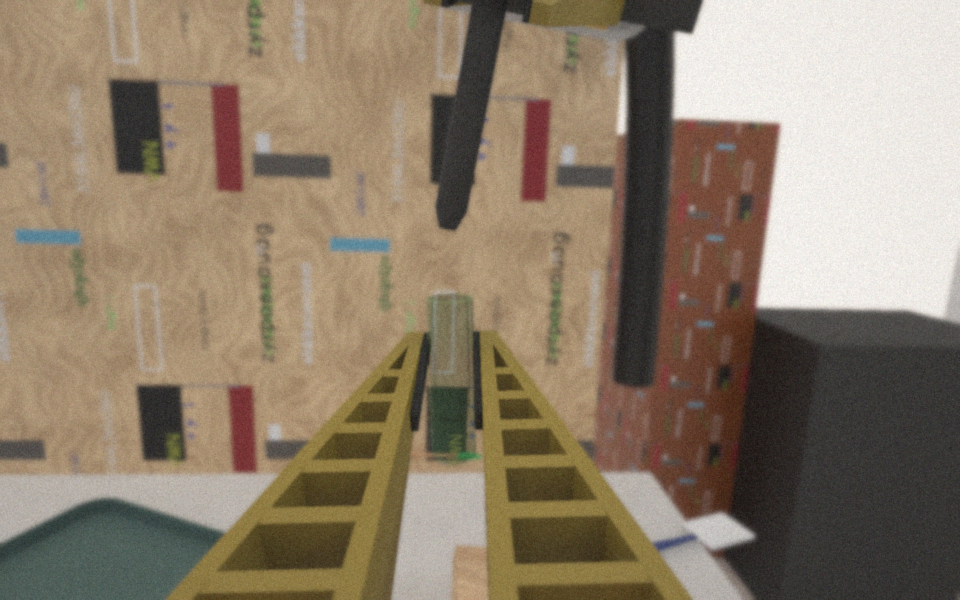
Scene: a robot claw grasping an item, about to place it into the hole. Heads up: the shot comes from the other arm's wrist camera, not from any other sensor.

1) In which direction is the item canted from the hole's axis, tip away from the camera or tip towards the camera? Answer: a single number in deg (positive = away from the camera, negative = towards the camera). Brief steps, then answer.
If it were straight, the item would be seen about 86° from end-on
It's seen about 83° from end-on
Its back end leans 86 - 83 = 3° towards the camera, so its tip points away from the camera
Answer: 3
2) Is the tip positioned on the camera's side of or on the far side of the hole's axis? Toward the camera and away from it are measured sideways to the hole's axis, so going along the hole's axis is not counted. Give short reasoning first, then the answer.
Tip at (447, 228), hole at (449, 297)
Gap along the axis ≈ 16.2 mm
Pushed straight in, it lands at (449, 291)
Its miss has a component of 5.7 px away from the camera
Scale that way ≈ 0.75 px/mm
Offset = 5.7 / 0.75 = 7.6 mm
Answer: Far side
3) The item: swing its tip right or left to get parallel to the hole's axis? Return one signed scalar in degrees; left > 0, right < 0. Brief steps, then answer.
Tip at (447, 228)
50 mm back along its center line: (487, 16)
If it were straight, that would be at (441, 14)
The difference has a component of 45.6 px right
At about 4.29 px/mm, that's 45.6 / 4.29 = 10.6 mm
Its back end leans asin(10.6 / 50) = 12° that way, so its tip points left
Answer: -12
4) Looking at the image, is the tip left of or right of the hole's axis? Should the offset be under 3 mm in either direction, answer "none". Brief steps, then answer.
Tip at (447, 228), hole at (449, 297)
Gap along the axis ≈ 16.2 mm
Pushed straight in, it lands at (449, 291)
Its miss has a component of 0.2 px left
Scale that way ≈ 3.99 px/mm
Offset = 0.2 / 3.99 = 0.1 mm
Answer: none
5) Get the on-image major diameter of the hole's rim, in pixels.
36 px
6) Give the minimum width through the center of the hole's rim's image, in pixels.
7 px
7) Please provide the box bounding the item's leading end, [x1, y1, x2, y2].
[438, 226, 455, 230]
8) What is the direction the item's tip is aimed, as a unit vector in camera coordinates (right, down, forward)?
[-0.20, 0.95, 0.23]
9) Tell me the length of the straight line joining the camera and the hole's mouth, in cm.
14.0 cm
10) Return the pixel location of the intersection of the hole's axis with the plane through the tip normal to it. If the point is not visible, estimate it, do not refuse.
(447, 231)
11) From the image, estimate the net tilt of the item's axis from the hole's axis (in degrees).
13 degrees
